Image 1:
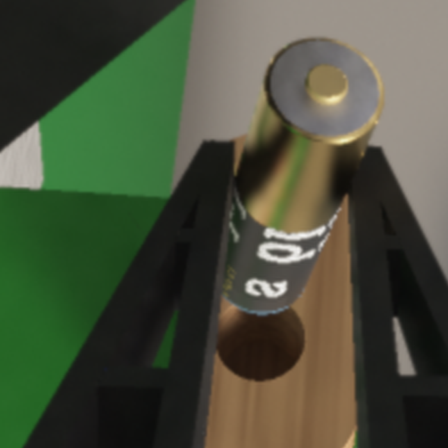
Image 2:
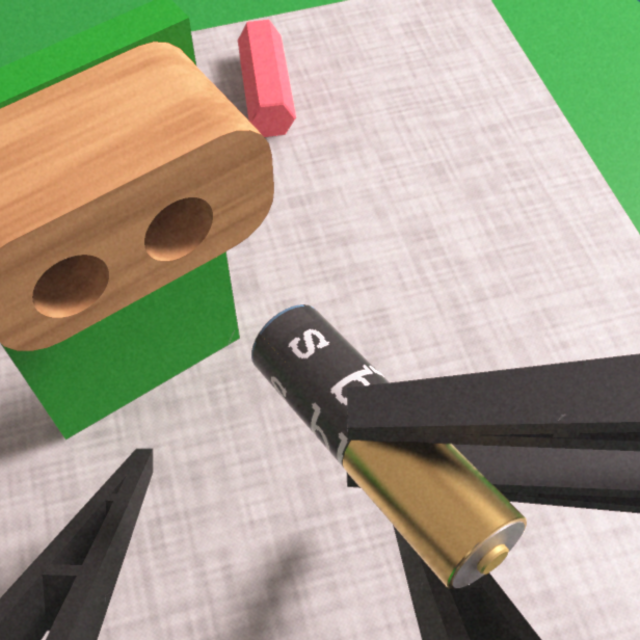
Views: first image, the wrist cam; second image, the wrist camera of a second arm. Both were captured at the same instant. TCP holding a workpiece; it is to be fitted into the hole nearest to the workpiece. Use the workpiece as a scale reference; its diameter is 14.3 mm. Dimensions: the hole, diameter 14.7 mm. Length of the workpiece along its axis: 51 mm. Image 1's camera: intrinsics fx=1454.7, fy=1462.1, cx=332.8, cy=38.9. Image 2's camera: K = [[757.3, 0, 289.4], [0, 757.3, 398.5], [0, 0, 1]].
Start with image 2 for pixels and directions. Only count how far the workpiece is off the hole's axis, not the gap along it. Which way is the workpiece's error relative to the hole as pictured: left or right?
Right

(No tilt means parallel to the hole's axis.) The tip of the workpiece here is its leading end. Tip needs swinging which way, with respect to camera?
Toward the camera.
